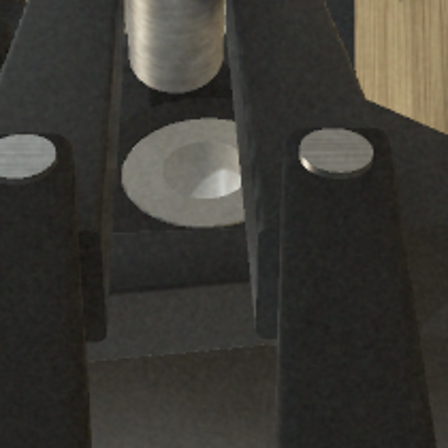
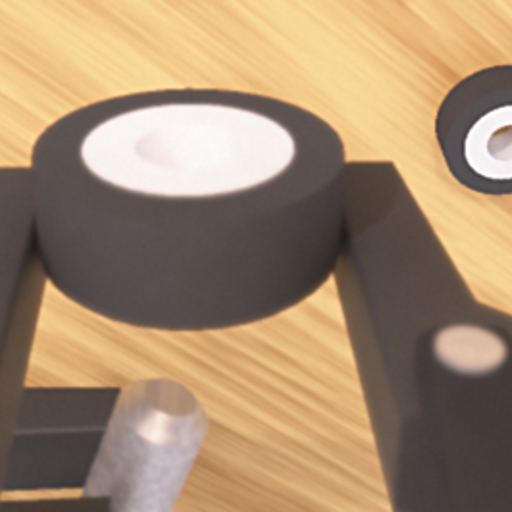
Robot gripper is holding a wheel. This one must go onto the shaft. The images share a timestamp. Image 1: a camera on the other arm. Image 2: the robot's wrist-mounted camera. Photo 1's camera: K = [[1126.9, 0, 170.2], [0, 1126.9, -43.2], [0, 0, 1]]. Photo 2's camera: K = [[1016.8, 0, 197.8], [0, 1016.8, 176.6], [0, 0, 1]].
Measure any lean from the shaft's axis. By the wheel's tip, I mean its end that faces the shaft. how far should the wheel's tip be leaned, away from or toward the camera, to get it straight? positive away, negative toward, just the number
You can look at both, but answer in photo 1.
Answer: -19°

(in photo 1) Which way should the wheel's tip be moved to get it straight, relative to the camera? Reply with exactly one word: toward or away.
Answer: toward

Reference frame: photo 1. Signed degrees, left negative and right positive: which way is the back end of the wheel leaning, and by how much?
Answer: +2°

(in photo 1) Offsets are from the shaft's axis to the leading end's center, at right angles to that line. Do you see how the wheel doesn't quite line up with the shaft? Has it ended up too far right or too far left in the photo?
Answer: It's ended up too far right.

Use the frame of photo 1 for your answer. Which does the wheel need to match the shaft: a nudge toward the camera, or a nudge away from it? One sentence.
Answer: It needs a nudge away from the camera.

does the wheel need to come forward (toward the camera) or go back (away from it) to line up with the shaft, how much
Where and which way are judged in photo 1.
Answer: back, 3 mm

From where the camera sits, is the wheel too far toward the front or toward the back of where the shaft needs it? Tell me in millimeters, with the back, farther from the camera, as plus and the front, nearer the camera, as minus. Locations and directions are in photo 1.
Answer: -3 mm
